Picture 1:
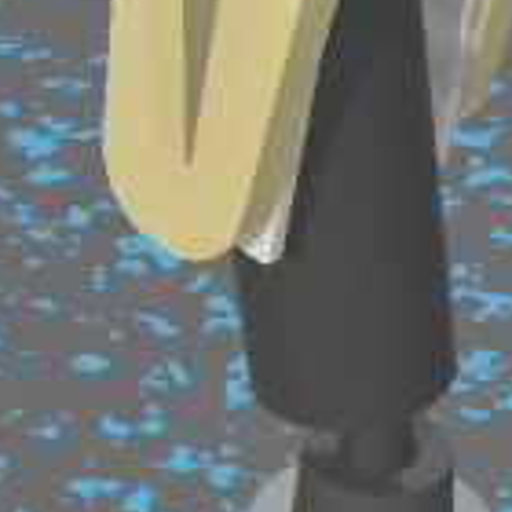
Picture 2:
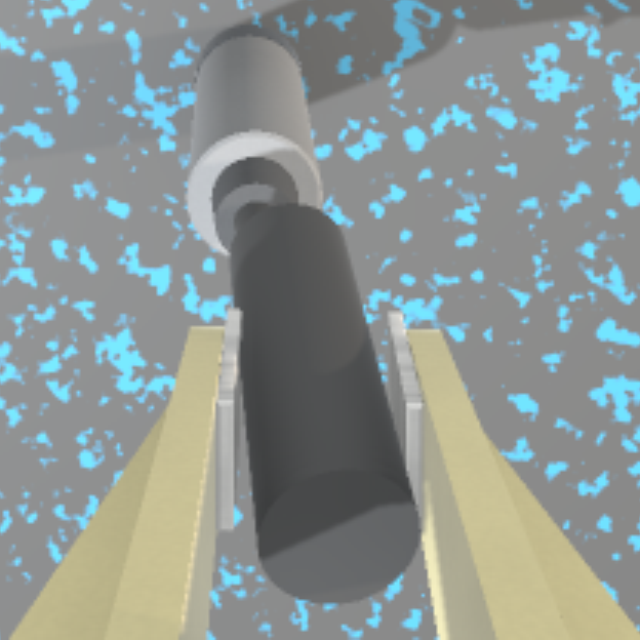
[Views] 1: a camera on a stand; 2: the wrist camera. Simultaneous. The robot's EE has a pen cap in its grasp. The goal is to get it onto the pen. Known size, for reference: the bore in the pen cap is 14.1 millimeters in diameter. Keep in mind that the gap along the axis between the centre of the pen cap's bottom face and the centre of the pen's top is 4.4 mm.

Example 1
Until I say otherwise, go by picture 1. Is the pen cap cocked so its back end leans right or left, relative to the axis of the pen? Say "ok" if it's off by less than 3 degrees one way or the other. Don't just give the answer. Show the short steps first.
Leading end at (353, 371)
20 mm back along its center line: (326, 146)
If it were straight, that would be at (367, 151)
The difference has a component of 41.2 px left
At about 13.62 px/mm, that's 41.2 / 13.62 = 3.0 mm
Its back end leans asin(3.0 / 20) = 9° that way, so its leading end points right
Answer: left
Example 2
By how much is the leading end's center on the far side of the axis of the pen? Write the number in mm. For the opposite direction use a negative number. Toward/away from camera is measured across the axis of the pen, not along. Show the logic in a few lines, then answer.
Picture 1: leading end at (353, 371), pen at (381, 393)
Picture 2: leading end at (287, 254), pen at (257, 240)
Let g be the gap along the axis, d the offset away from picture 1's camera, and s the offset to the right in picture 1
s ≈ -2.3 mm
In picture 1 it looks 1.5 mm out along the axis: 0.8 g + 0.6 d = 1.5
In picture 2 it looks 4.1 mm across the axis (right is positive): -0.83 d - 0.55 s = 4.1
Solving: g = 4.4 mm, d = -3.4 mm
Answer: -3.4
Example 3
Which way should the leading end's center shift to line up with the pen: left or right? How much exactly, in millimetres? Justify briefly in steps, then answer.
Leading end at (353, 371), pen at (381, 393)
Gap along the axis ≈ 4.4 mm
Pushed straight on, it lands at (350, 417)
Its miss has a component of 29.6 px left
Scale that way ≈ 12.93 px/mm
Offset = 29.6 / 12.93 = 2.3 mm
Answer: right, 2.3 mm
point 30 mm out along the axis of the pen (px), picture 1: (404, 64)
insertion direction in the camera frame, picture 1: [-0.01, 0.89, 0.46]
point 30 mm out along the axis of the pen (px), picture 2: (263, 369)
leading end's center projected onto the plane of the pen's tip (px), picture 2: (286, 239)
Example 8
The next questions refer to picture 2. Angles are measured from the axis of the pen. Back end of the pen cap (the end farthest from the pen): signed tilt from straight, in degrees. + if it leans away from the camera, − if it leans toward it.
8°
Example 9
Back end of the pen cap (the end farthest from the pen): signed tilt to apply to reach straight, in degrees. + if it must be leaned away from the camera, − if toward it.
-8°
